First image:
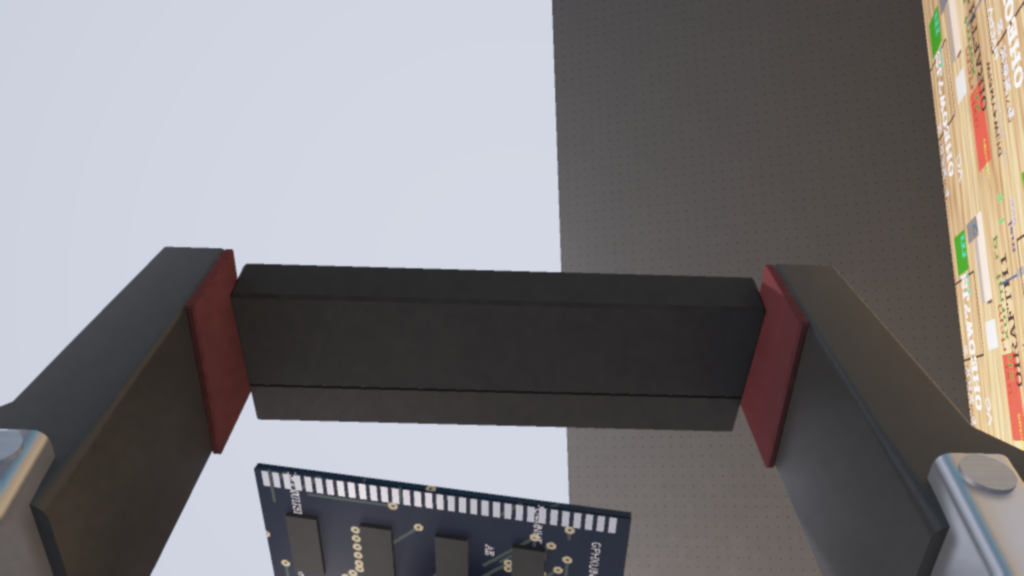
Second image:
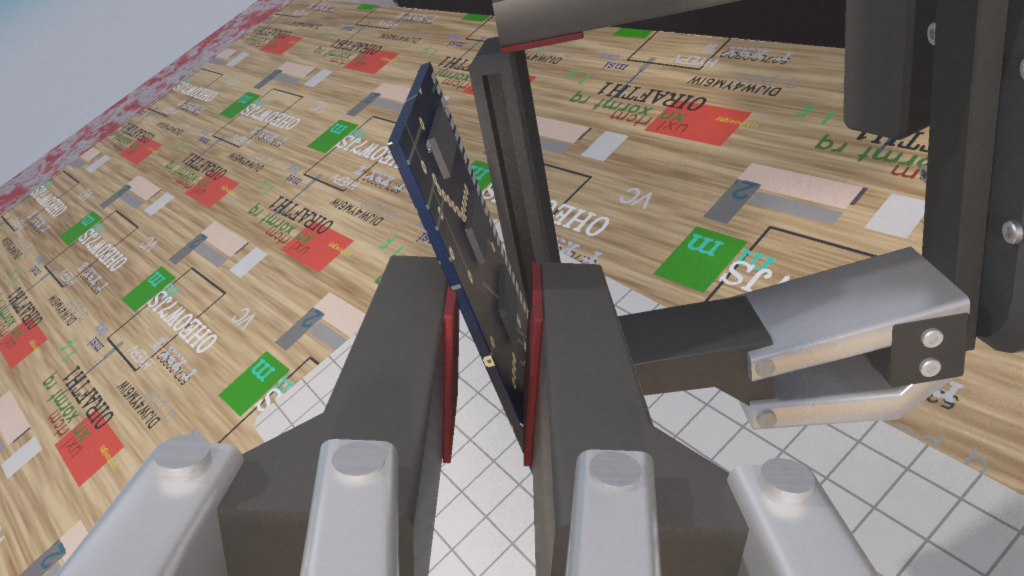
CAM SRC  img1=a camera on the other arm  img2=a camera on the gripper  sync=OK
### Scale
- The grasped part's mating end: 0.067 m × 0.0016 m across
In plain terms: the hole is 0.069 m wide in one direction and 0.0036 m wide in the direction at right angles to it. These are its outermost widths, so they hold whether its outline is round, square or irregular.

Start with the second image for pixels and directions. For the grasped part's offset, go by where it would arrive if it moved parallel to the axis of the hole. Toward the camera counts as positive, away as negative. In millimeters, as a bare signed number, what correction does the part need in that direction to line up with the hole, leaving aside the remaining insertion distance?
-8.7
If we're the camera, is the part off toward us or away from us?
toward us
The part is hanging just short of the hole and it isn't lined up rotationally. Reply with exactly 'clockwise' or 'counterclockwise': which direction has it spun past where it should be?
counterclockwise
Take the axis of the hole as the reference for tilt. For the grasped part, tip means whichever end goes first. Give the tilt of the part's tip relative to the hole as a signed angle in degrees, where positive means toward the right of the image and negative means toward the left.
-6°
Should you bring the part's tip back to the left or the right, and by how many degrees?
The right, 6°
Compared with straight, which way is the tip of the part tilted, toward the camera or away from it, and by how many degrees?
Away from the camera, 2°
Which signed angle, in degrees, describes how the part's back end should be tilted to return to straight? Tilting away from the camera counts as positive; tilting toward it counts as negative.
+2°
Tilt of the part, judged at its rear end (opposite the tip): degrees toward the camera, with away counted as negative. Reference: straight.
2°
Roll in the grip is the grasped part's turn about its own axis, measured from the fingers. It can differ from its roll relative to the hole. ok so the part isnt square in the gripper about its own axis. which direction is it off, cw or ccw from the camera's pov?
ccw
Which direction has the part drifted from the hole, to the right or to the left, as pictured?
It has drifted to the left.
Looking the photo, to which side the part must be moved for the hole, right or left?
Right
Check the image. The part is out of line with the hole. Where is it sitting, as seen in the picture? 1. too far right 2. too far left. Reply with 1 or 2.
2
